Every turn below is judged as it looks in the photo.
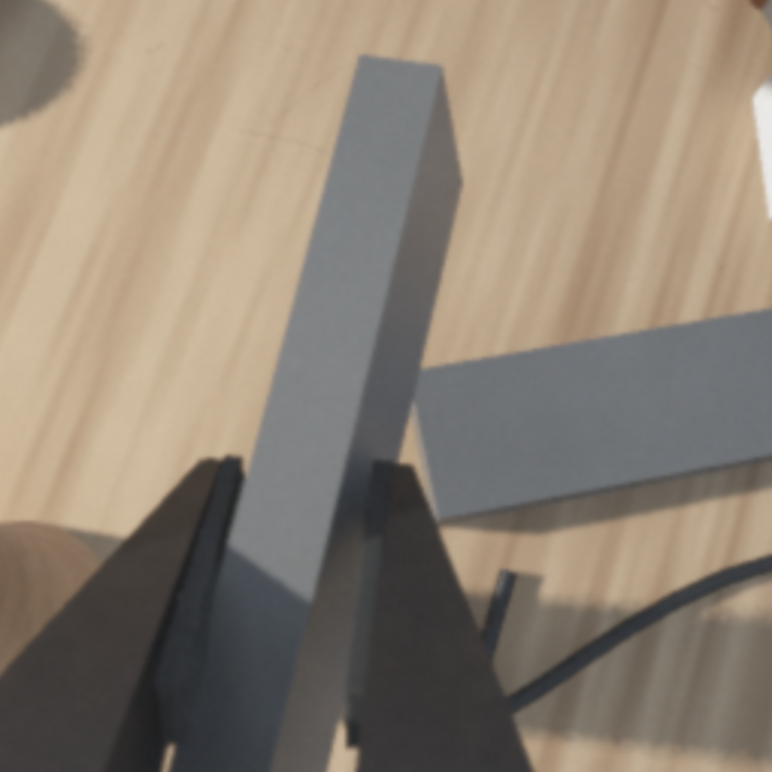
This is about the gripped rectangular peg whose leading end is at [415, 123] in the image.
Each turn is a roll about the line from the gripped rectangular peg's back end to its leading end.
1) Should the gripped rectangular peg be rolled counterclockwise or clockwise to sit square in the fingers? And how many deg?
Clockwise, 6°
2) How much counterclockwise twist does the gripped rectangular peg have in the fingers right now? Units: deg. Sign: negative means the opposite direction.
6
